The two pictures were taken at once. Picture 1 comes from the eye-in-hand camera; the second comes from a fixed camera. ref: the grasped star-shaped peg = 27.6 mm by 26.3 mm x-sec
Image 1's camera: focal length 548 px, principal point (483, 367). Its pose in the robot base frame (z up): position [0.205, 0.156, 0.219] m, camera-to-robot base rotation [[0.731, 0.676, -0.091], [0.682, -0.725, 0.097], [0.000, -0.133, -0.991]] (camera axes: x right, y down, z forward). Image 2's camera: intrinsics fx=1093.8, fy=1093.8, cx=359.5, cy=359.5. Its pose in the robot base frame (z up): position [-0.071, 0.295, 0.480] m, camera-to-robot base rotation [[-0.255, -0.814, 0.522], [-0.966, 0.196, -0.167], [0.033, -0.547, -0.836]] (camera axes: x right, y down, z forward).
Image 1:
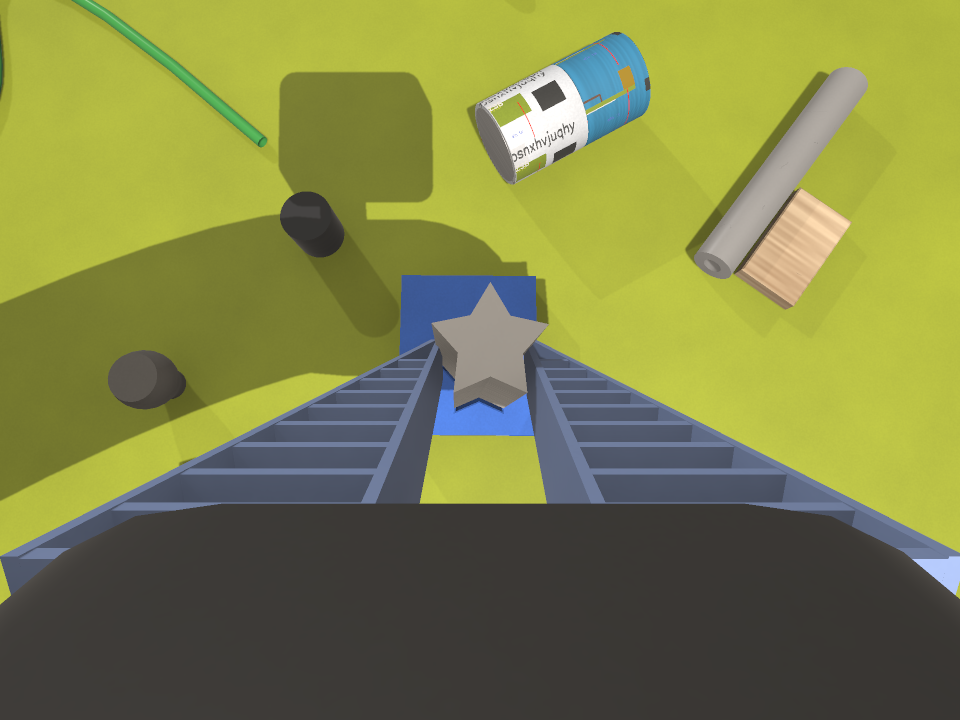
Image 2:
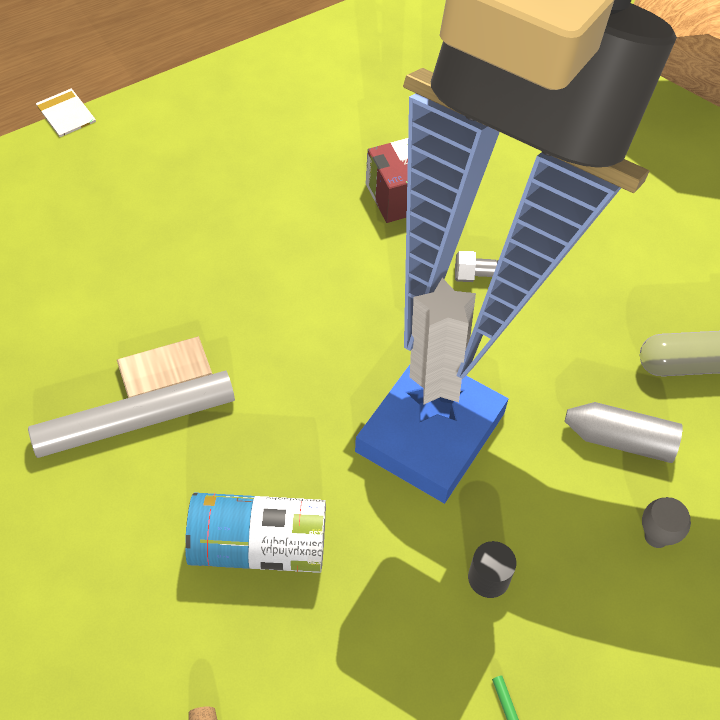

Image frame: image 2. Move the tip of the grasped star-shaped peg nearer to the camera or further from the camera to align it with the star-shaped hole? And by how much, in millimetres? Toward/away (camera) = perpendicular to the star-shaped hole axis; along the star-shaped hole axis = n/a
0 mm

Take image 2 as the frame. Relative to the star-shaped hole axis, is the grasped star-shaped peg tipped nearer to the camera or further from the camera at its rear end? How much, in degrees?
further, 1°

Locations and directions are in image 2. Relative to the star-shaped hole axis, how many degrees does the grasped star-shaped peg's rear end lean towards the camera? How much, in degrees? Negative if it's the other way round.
-1

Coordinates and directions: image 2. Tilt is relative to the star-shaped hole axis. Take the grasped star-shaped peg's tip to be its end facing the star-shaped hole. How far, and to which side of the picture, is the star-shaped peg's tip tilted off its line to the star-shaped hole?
3° to the right

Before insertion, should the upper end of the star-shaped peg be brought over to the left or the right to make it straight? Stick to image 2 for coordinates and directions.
right
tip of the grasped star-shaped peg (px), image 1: (478, 374)
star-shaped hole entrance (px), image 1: (479, 379)
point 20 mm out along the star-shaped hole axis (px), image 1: (478, 372)
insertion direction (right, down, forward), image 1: [0.00, 0.13, 0.99]
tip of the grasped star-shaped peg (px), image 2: (438, 383)
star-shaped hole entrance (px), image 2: (435, 399)
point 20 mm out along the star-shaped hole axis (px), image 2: (439, 377)
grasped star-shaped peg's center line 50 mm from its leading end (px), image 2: (444, 321)
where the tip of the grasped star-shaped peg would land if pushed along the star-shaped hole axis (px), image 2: (435, 399)
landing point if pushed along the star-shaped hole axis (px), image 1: (479, 379)
